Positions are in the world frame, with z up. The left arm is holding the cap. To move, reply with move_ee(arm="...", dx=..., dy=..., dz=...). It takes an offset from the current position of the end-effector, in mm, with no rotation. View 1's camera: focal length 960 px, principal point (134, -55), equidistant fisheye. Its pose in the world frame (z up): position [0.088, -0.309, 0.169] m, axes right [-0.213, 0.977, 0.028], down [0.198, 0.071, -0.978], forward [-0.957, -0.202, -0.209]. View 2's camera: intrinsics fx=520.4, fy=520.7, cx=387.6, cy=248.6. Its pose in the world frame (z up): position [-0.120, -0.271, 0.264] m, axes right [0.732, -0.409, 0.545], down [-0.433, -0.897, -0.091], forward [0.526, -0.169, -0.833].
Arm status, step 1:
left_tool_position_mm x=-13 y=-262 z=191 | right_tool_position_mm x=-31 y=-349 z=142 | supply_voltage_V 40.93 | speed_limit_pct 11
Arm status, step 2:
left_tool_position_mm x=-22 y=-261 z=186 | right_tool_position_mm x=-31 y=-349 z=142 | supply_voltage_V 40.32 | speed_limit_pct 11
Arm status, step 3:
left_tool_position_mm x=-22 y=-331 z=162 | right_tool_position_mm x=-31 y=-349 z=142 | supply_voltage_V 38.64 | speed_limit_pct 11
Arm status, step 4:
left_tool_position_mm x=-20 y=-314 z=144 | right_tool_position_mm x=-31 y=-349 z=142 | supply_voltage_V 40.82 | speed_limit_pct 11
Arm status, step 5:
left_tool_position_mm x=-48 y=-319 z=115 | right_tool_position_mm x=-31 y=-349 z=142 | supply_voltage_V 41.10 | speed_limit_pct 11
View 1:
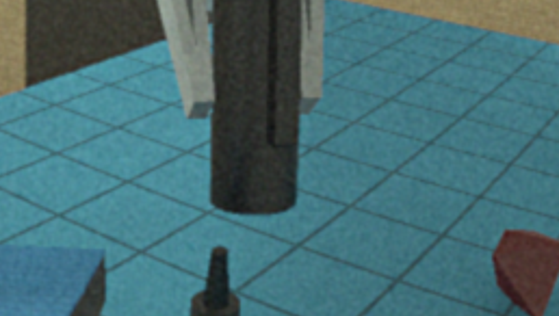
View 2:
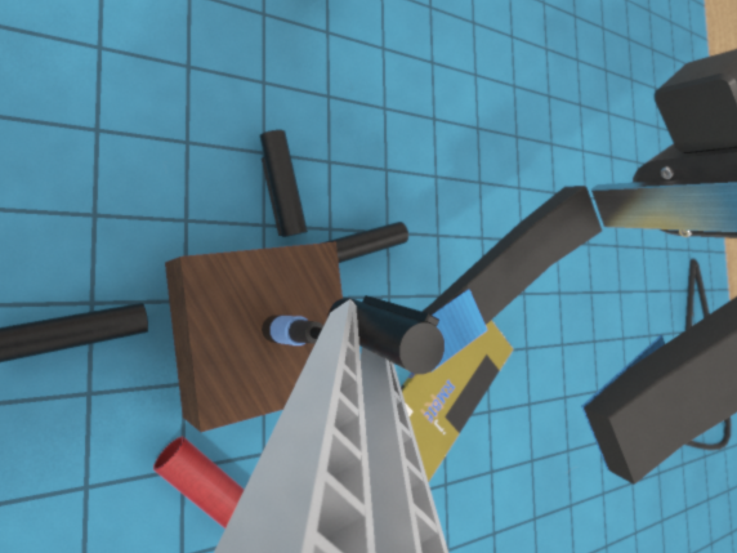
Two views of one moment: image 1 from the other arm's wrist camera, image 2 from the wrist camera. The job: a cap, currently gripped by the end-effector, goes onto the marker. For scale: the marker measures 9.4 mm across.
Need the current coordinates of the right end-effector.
x=-31 y=-349 z=142

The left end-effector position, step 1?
x=-13 y=-262 z=191

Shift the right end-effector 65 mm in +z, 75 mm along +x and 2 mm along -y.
move_ee(arm="right", dx=75, dy=-2, dz=65)

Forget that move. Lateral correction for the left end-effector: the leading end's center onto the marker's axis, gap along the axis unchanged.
move_ee(arm="left", dx=-4, dy=-5, dz=0)
